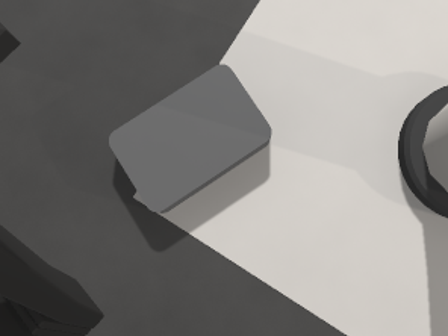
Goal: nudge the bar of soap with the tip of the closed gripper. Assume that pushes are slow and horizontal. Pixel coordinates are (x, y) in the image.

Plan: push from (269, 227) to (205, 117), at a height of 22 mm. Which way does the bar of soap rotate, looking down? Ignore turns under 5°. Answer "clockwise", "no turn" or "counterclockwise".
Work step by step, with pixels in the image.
In the image, it goes mostly up.
The center of mass is at (192, 139).
The push's line passes right of the center of mass.
Pushing up, right of the center of mass, turns it counterclockwise.
Answer: counterclockwise
